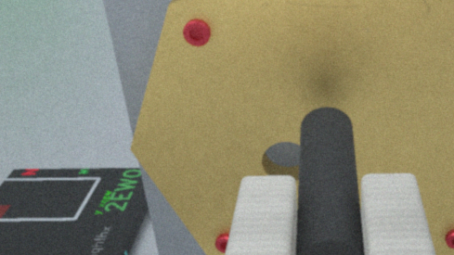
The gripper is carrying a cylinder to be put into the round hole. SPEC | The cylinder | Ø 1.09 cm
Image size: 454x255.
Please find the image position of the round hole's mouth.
(286, 162)

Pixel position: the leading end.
(326, 128)

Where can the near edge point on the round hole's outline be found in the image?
(286, 141)

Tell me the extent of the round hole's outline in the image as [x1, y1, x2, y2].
[261, 141, 310, 182]

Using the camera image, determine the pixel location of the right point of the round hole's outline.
(310, 163)

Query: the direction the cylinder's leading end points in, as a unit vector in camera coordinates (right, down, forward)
[-0.01, -0.55, 0.83]

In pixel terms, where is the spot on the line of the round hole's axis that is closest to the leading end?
(284, 186)

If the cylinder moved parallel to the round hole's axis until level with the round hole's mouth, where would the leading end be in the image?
(326, 106)

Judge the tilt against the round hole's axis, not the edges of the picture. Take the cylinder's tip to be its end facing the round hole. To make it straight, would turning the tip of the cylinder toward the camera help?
No

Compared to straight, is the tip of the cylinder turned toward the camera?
Yes

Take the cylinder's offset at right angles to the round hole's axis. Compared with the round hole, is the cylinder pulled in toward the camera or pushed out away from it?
Pulled in
